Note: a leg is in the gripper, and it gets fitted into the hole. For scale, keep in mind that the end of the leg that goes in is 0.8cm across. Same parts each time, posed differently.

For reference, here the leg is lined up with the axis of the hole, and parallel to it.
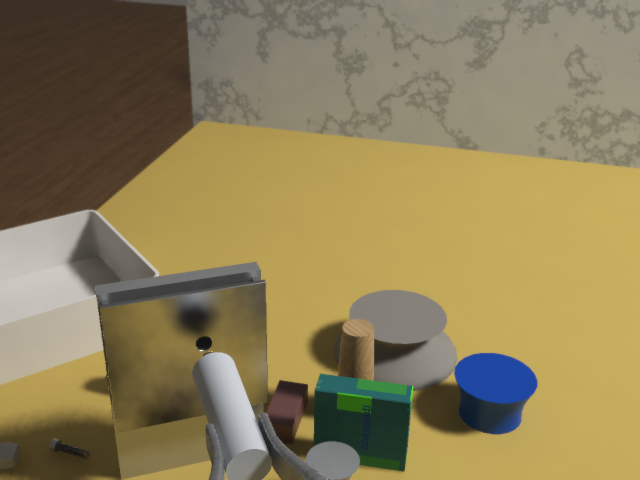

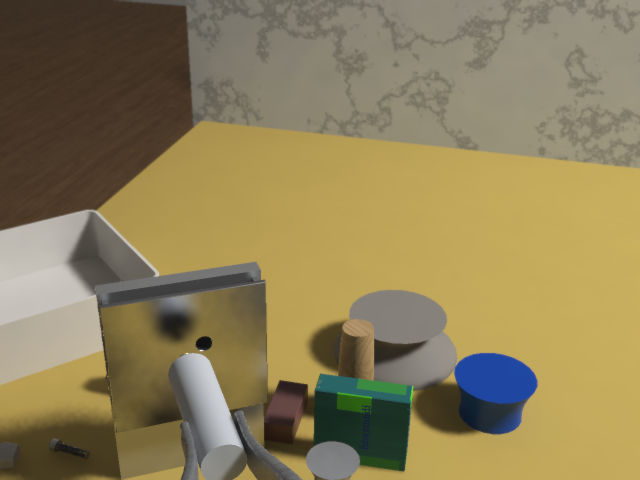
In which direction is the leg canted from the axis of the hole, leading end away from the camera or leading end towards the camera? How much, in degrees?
away, 2°

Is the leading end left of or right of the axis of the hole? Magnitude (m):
left, 0.0125 m

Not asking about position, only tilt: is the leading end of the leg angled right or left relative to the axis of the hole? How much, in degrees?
left, 1°
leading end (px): (185, 359)
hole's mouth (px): (204, 343)
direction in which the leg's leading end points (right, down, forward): [-0.34, -0.42, 0.84]

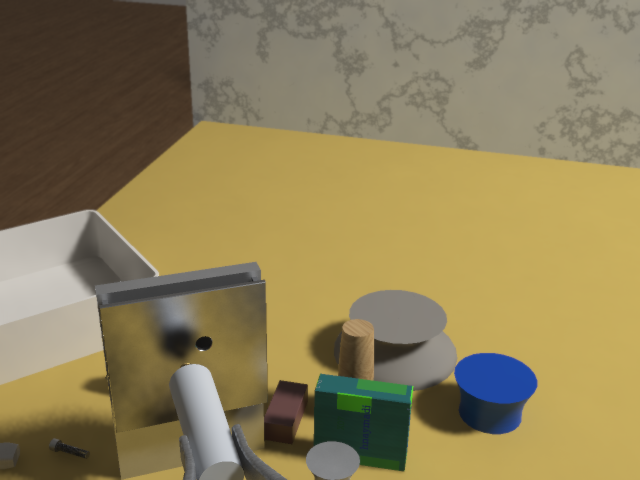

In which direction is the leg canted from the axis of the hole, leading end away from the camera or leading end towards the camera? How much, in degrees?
0°

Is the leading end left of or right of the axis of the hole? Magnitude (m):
left, 0.0136 m

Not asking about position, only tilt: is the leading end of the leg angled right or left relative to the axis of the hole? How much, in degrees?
0°
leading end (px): (186, 368)
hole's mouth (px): (204, 343)
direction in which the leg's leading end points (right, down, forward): [-0.32, -0.46, 0.83]

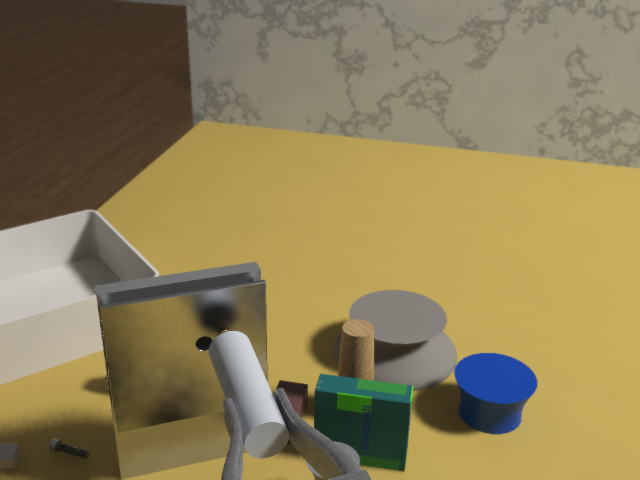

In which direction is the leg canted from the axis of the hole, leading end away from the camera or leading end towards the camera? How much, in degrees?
0°

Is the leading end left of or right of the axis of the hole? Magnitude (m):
right, 0.0121 m

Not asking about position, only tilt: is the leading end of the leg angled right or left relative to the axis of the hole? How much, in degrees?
0°
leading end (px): (224, 336)
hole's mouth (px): (204, 343)
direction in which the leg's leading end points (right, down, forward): [-0.32, -0.46, 0.83]

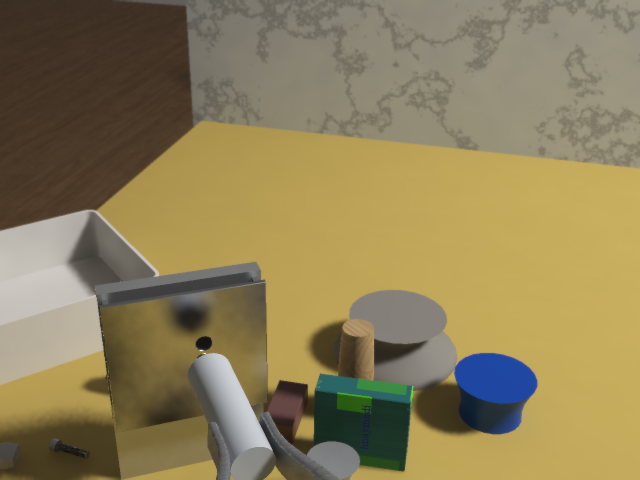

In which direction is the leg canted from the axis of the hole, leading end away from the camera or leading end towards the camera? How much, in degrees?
0°

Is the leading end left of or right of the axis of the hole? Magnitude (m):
left, 0.0034 m

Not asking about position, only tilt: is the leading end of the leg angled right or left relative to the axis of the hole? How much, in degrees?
left, 3°
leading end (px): (202, 358)
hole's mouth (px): (204, 343)
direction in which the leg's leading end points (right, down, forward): [-0.38, -0.44, 0.82]

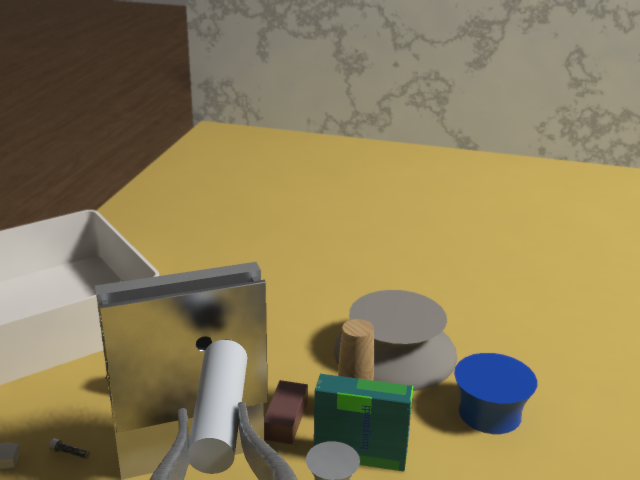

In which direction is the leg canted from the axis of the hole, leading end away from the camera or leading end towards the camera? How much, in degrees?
away, 5°

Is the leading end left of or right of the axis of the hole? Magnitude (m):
right, 0.0122 m

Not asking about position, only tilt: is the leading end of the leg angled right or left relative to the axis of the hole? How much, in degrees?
right, 17°
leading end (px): (227, 343)
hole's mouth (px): (204, 343)
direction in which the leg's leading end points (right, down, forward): [-0.01, -0.47, 0.88]

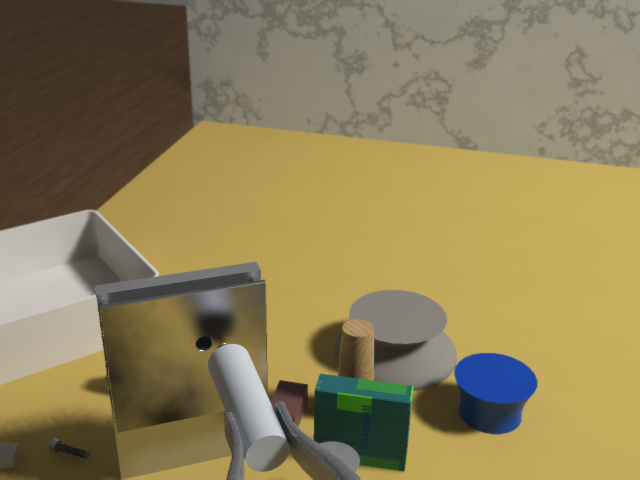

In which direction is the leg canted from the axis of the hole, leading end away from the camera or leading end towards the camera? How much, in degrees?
0°

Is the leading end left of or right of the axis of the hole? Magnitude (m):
right, 0.0090 m

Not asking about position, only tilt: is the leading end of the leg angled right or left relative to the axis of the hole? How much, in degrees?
left, 1°
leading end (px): (223, 348)
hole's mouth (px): (204, 343)
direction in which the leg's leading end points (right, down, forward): [-0.34, -0.45, 0.83]

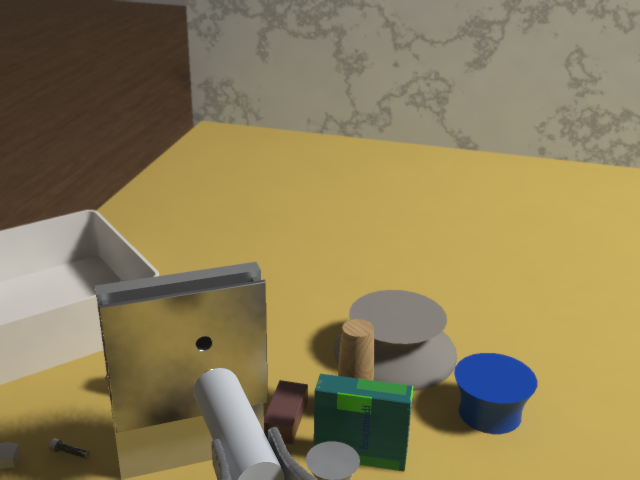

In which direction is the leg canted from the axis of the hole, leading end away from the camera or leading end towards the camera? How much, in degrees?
away, 4°

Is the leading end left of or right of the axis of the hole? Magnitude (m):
left, 0.0027 m

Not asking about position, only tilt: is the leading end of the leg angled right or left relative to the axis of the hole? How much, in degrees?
left, 3°
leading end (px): (209, 375)
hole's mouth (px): (204, 343)
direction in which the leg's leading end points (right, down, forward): [-0.36, -0.38, 0.85]
